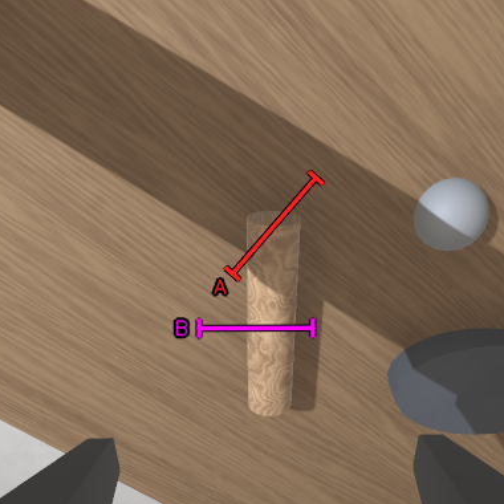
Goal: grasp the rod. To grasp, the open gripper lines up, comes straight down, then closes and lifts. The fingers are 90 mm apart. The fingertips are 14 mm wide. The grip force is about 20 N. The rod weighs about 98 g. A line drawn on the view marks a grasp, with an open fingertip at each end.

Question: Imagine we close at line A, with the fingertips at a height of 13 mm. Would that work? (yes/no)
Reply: no
